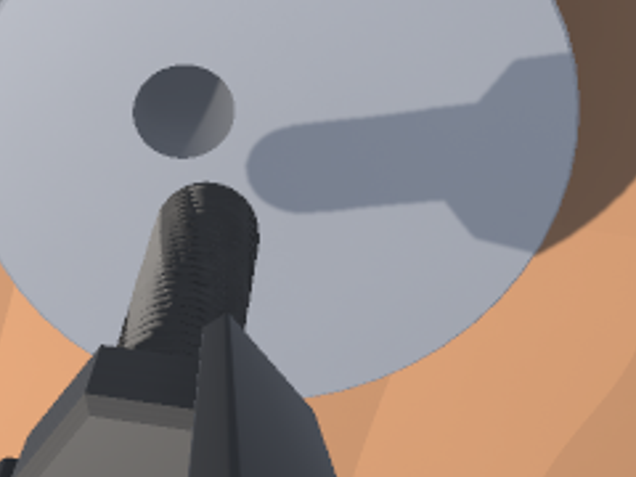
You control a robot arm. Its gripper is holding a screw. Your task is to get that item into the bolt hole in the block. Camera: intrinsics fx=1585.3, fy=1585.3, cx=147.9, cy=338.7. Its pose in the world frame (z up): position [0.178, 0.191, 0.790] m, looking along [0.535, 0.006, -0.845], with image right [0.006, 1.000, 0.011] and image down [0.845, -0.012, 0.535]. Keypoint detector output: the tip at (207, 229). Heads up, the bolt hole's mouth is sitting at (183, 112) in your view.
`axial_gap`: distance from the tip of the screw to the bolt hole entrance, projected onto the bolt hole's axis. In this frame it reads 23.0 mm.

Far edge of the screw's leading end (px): (210, 273)
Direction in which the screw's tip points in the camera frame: [0.12, -0.42, 0.90]
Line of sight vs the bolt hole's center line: 24°
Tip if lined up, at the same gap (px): (188, 176)
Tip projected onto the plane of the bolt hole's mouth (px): (201, 162)

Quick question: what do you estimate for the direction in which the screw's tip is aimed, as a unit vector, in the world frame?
[0.13, 0.13, -0.98]

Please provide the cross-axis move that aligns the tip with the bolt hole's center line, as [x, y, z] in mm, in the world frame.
[-8.8, -3.0, 0.0]

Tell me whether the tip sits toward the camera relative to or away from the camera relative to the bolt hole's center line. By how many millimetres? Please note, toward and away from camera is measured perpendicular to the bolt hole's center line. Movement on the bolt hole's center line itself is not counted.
Away, 9.1 mm

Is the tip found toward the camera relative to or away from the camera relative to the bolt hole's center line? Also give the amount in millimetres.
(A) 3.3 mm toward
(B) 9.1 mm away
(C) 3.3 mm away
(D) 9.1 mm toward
B

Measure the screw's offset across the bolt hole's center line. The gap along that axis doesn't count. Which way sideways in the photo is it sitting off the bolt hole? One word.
right

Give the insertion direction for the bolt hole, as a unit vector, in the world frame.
[0.00, 0.00, -1.00]

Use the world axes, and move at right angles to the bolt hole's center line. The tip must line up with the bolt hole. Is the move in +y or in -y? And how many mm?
-y, 3.0 mm

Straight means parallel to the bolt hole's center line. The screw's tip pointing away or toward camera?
away

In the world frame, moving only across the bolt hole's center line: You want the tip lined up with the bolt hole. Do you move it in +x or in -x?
-x
